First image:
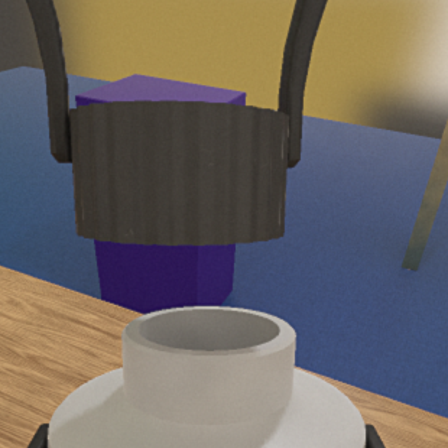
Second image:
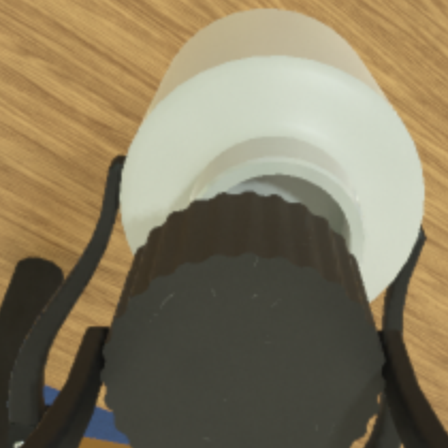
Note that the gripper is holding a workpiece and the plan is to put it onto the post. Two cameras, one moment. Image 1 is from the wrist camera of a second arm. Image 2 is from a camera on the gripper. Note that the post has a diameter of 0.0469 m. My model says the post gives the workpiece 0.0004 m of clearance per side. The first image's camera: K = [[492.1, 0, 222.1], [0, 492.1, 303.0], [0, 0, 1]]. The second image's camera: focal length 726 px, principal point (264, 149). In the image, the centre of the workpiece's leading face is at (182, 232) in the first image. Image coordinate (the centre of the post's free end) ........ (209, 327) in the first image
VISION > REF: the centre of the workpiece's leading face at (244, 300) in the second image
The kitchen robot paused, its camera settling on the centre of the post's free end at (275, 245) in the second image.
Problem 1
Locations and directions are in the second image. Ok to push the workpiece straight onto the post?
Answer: No. Shift the workpiece 7 mm right. Then slide it straight on.
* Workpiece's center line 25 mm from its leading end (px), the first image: (181, 128)
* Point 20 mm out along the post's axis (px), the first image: (209, 254)
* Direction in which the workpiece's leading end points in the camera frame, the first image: [-0.02, 0.97, 0.24]
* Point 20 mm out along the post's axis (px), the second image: (278, 285)
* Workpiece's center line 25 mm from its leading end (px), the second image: (243, 371)
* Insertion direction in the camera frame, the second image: [-0.02, -0.33, 0.94]
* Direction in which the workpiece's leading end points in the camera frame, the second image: [-0.02, -0.33, 0.94]
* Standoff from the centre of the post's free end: 26 mm
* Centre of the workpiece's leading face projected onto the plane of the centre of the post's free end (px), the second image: (245, 246)
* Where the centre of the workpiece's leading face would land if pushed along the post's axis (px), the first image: (182, 329)
